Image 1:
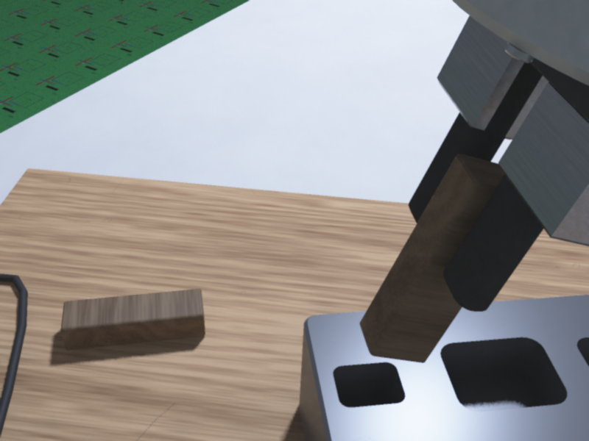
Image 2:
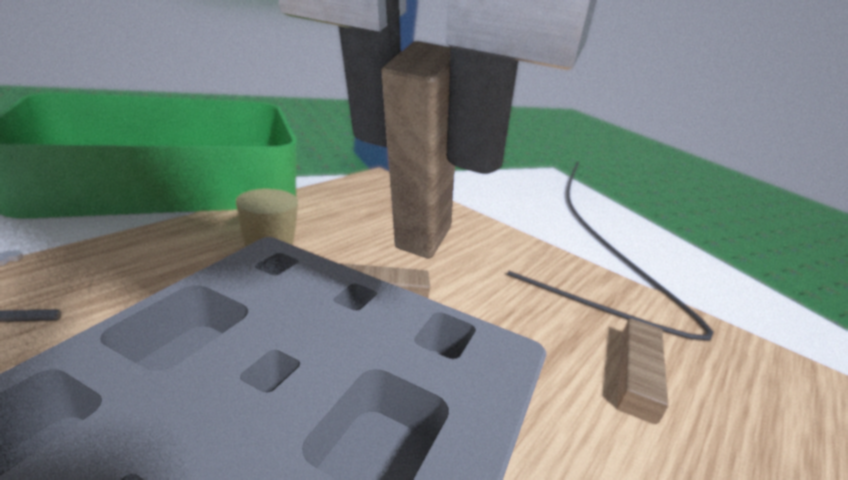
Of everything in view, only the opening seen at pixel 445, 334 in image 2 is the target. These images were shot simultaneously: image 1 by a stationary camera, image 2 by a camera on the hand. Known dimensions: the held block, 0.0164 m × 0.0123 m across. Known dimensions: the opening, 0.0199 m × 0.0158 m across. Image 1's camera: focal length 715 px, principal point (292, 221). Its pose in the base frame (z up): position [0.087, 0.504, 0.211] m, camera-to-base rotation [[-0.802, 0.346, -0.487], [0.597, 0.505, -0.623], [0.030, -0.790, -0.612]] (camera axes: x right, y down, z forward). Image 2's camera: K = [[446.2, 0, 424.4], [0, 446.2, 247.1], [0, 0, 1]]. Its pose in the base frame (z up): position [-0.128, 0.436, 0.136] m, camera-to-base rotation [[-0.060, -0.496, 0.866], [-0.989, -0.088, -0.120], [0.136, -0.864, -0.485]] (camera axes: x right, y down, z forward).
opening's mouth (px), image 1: (368, 384)
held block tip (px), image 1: (391, 343)
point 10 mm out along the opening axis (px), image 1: (371, 361)
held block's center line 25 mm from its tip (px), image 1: (436, 271)
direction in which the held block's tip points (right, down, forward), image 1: [-0.35, 0.77, 0.52]
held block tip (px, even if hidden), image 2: (423, 236)
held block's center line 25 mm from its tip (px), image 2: (423, 168)
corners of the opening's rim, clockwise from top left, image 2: (436, 309), (478, 326), (456, 362), (410, 342)
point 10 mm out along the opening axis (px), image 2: (451, 309)
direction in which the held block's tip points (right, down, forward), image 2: [0.00, 0.68, 0.73]
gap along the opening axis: 32 mm
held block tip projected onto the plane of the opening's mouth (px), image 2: (410, 319)
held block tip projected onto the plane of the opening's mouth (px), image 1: (378, 419)

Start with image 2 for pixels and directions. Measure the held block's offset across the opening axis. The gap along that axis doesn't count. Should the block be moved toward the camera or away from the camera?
toward the camera

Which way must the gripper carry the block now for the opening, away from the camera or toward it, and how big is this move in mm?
Toward the camera, 4 mm.

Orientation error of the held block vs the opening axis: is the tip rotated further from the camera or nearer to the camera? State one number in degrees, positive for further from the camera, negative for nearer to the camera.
19

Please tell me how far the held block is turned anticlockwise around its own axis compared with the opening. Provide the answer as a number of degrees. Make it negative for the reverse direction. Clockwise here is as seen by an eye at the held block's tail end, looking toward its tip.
2

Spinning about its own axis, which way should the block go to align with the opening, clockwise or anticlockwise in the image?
It should go clockwise.

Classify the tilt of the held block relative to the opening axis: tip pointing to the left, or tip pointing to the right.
right

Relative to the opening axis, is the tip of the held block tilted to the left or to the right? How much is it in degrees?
5° right

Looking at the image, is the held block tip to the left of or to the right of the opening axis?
left

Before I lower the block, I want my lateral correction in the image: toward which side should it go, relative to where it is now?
The right.

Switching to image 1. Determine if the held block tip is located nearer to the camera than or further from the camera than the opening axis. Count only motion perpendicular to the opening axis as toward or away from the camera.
nearer
